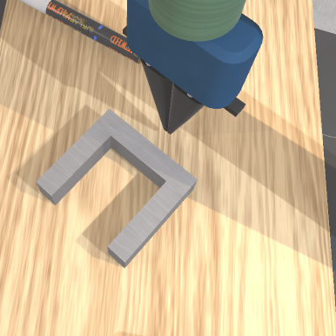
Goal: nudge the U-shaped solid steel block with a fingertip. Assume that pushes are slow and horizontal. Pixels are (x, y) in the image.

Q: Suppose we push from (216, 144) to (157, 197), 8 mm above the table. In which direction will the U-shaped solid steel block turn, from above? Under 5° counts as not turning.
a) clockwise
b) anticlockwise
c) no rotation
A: a
